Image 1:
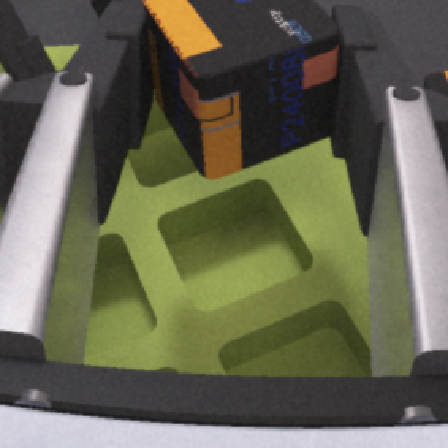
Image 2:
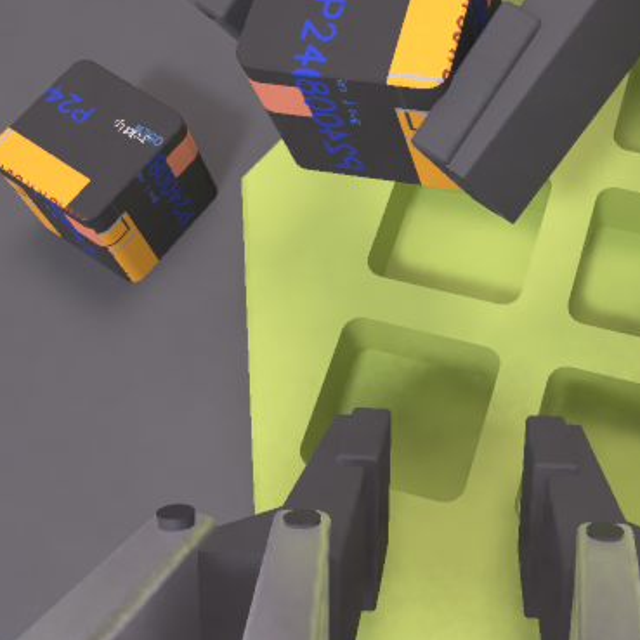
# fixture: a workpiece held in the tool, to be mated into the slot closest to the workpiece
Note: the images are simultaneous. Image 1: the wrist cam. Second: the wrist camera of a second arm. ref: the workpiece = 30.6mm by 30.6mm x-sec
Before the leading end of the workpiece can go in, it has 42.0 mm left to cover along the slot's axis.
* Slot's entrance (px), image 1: (233, 241)
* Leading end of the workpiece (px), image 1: (241, 114)
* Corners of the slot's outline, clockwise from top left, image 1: (153, 217), (264, 175), (318, 265), (198, 315)
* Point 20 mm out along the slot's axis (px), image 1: (226, 197)
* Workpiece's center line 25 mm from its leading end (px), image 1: (238, 21)
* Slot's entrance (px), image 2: (460, 222)
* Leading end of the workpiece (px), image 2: (401, 99)
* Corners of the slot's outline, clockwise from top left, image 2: (408, 142), (555, 174), (517, 308), (362, 272)
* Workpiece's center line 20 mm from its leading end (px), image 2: (374, 18)
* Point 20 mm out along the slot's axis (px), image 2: (456, 166)
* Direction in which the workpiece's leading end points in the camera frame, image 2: [0.13, 0.32, 0.94]
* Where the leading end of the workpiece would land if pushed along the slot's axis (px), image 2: (422, 230)
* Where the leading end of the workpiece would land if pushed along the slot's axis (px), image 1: (253, 220)

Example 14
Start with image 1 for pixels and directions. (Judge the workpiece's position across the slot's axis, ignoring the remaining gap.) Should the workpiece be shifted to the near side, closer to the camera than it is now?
Yes

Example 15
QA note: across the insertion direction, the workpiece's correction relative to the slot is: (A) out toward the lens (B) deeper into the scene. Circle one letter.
A

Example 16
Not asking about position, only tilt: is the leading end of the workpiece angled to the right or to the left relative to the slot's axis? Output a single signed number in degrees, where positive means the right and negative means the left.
-3

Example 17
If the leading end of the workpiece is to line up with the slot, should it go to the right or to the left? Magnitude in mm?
Left, 5.7 mm

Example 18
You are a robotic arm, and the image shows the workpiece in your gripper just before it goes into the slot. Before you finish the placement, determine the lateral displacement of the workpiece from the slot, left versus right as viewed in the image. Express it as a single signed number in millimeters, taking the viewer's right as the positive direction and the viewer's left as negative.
+5.7 mm

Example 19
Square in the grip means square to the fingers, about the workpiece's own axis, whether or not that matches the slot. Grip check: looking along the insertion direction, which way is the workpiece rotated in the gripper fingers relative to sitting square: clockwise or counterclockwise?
Counterclockwise

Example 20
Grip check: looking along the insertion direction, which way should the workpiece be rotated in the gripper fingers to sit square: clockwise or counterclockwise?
Clockwise

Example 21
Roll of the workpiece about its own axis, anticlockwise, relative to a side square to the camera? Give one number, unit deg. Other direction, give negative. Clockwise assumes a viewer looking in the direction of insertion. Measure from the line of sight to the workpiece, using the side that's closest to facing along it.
24

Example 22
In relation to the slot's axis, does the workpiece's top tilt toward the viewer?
No

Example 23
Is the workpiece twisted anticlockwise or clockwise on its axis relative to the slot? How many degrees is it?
Anticlockwise, 2 degrees

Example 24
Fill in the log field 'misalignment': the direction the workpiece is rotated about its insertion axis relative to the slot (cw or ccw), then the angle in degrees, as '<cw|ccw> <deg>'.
ccw 2

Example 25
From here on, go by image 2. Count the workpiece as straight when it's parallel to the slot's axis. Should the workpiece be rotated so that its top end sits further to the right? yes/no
yes
